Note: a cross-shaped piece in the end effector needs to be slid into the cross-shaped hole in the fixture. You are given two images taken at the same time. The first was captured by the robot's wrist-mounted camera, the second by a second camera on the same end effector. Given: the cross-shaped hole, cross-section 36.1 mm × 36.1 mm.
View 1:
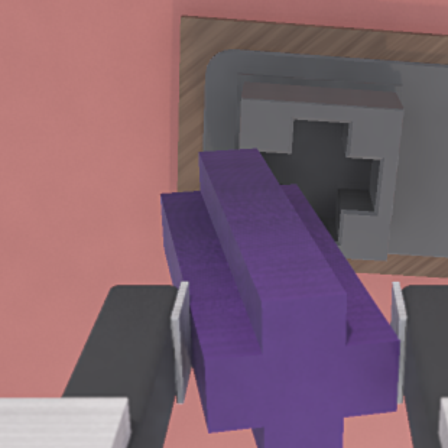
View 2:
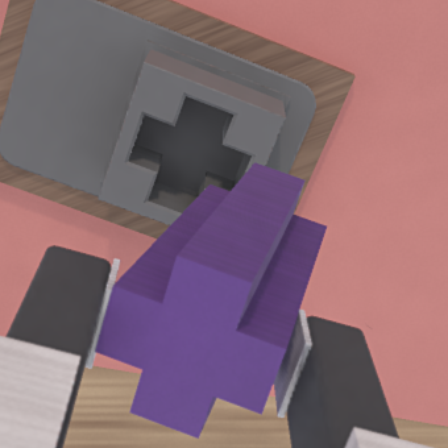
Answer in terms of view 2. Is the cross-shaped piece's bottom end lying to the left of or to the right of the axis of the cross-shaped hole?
right

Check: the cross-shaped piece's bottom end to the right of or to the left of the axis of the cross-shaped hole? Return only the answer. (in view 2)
right

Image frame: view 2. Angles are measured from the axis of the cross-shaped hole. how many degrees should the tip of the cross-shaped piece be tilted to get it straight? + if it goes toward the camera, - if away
+4°

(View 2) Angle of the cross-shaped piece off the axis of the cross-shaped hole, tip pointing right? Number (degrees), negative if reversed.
11

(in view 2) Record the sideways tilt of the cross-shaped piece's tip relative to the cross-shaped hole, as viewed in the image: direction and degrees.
Right, 11°

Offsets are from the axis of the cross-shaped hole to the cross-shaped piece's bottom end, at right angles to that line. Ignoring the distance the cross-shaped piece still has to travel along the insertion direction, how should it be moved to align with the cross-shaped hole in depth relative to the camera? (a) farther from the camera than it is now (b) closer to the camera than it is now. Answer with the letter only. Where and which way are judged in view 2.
b

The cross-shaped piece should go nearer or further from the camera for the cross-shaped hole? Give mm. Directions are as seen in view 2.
Nearer, 8.4 mm.

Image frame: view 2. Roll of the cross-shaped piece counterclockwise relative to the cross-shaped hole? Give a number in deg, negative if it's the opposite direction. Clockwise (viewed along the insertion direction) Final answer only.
4

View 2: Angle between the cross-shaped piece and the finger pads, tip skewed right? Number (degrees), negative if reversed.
12
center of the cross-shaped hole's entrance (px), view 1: (316, 183)
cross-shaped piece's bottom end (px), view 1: (230, 216)
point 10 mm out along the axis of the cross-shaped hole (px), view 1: (317, 193)
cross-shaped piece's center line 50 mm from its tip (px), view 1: (264, 296)
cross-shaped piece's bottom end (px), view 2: (260, 229)
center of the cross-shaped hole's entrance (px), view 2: (189, 159)
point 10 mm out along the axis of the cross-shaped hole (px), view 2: (188, 168)
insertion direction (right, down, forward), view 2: [0.02, -0.44, 0.90]
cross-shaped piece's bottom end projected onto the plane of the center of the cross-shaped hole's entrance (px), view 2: (257, 188)
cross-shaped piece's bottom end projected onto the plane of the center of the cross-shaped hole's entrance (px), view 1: (236, 174)

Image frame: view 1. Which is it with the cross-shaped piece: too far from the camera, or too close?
Too close to the camera, 1.9 mm.

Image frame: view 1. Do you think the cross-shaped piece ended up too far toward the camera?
Yes
